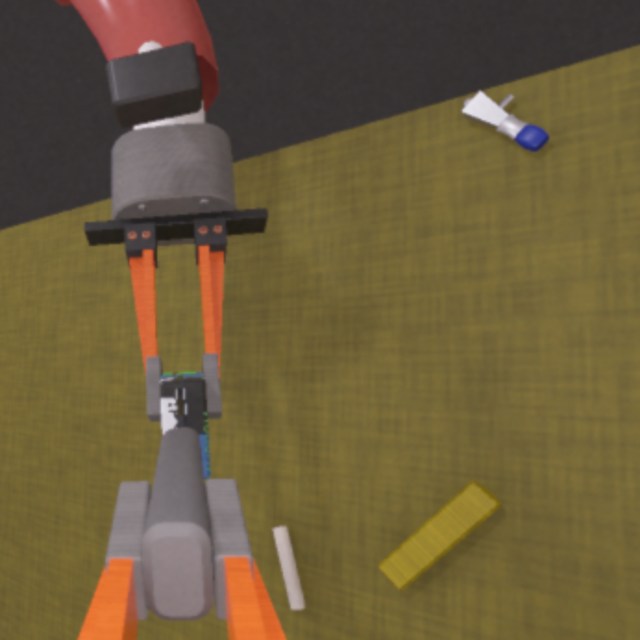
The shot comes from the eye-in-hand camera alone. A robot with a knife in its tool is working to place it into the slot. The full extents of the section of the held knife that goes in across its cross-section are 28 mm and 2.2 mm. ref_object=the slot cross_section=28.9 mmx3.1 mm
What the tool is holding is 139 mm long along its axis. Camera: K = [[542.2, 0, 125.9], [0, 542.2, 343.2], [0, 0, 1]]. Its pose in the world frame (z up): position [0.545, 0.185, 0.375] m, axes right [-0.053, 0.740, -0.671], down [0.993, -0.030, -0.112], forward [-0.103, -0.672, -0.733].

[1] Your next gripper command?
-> It's lined up and straight, so push it straight in.

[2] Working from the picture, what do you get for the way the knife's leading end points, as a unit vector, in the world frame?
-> [-0.17, -0.58, -0.79]

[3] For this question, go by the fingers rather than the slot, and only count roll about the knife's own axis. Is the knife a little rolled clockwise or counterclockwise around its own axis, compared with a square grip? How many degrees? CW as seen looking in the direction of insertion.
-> 0°

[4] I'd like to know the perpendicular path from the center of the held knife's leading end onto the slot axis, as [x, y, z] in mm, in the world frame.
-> [0.1, -0.2, 0.1]

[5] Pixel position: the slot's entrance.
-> (182, 419)

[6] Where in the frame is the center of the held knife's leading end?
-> (182, 424)

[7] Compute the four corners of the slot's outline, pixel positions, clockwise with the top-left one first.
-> (177, 389), (183, 388), (187, 449), (180, 449)

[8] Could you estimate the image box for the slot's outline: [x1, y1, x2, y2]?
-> [177, 388, 187, 449]

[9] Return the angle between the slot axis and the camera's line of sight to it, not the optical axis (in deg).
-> 12

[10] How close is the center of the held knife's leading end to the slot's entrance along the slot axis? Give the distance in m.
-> Can't tell exactly when looking along the axis: roughly 0.0080 to 0.0350 m. A side view would settle it.

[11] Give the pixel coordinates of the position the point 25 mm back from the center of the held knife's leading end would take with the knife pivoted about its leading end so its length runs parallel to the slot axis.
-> (182, 437)

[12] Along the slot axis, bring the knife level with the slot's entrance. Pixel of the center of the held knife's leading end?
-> (182, 419)

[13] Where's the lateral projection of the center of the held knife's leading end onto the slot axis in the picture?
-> (182, 424)

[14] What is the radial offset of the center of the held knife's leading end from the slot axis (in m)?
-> 0.0002

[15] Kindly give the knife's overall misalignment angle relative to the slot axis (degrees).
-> 0
